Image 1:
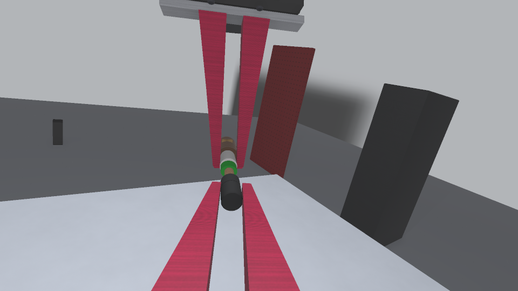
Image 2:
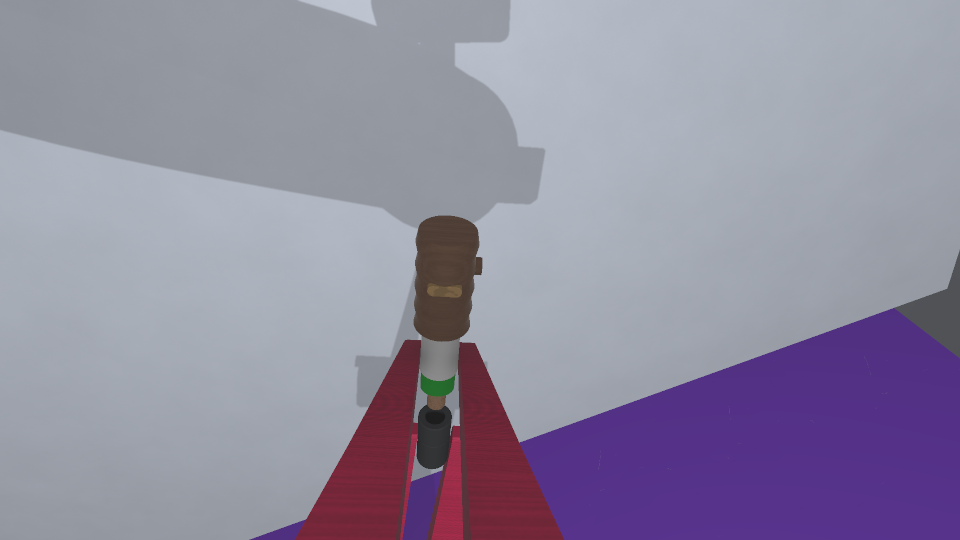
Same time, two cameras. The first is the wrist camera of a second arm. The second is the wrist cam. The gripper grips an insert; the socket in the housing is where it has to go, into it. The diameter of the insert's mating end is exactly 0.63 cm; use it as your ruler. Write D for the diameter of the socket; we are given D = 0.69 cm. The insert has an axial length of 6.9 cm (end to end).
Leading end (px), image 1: [229, 177]
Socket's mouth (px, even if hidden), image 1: [230, 181]
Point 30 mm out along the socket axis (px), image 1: [228, 163]
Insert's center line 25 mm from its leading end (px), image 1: [228, 162]
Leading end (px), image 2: [436, 402]
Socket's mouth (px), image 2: [435, 415]
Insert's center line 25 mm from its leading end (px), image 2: [439, 350]
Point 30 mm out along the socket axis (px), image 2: [439, 355]
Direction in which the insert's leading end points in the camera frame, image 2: [-0.10, 0.81, 0.58]
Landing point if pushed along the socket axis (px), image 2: [435, 415]
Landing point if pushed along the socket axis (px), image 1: [230, 181]

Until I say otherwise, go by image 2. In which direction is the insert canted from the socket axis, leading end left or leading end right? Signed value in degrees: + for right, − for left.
0
